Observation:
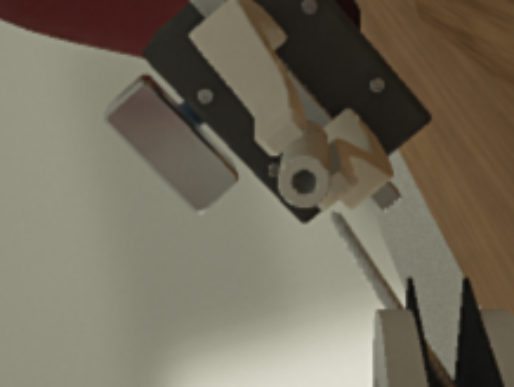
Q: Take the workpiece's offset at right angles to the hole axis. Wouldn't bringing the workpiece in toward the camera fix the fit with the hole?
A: Yes

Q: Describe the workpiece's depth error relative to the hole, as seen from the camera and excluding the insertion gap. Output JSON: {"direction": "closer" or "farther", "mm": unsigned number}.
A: {"direction": "farther", "mm": 6.3}

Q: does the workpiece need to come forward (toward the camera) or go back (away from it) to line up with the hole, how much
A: forward, 6.3 mm

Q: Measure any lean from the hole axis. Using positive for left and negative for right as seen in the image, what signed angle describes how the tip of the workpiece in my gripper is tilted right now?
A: 12.3°

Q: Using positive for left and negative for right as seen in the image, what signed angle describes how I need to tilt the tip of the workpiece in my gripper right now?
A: -12.3°

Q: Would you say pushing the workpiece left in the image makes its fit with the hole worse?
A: No

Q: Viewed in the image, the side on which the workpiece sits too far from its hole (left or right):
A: Right

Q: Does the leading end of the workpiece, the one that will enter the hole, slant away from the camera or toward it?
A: toward
